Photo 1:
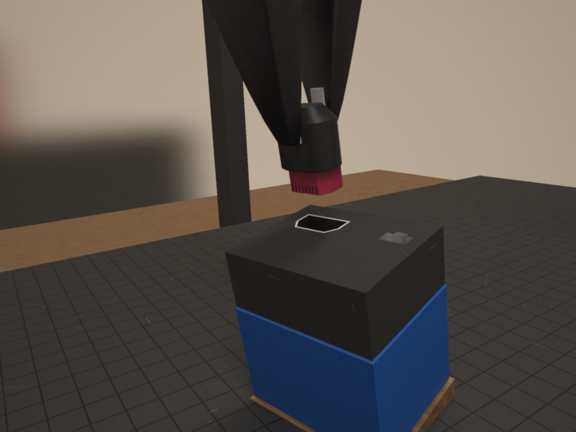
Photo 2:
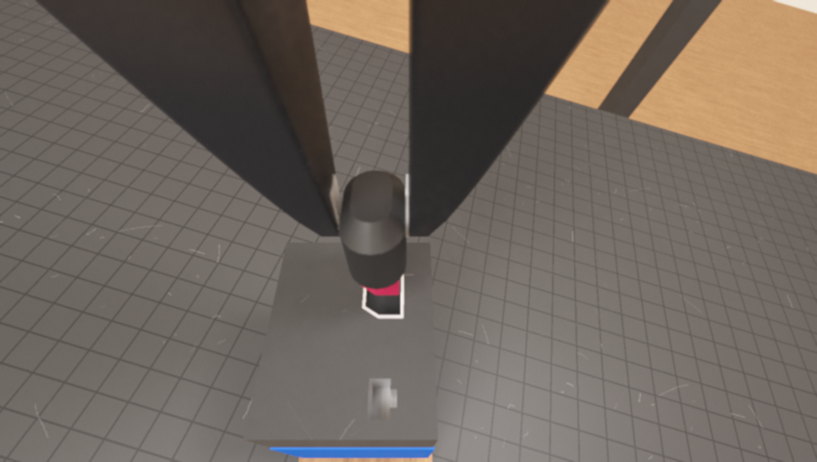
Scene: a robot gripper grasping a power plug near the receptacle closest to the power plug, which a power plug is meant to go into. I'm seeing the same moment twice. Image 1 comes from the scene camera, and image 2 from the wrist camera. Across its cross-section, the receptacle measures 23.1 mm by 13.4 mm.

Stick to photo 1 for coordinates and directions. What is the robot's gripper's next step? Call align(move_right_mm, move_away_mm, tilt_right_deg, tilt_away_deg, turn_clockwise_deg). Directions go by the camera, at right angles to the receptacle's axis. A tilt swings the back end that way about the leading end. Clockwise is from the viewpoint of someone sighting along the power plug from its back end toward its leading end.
align(0.1, 0.0, 0, 0, 0)
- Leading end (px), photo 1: (314, 189)
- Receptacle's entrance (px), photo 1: (319, 223)
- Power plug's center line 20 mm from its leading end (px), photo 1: (308, 146)
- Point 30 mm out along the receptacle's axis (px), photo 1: (310, 161)
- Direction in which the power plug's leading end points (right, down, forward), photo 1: [0.15, 0.92, 0.36]
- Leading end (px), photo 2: (380, 265)
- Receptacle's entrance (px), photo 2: (383, 286)
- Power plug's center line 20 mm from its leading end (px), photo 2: (376, 232)
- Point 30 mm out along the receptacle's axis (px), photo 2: (378, 245)
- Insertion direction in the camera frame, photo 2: [0.00, 0.57, 0.82]
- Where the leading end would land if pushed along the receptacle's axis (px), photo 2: (383, 286)
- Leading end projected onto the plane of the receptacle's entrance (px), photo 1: (318, 223)
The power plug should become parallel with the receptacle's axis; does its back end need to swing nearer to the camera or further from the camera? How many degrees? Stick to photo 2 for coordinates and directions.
0°
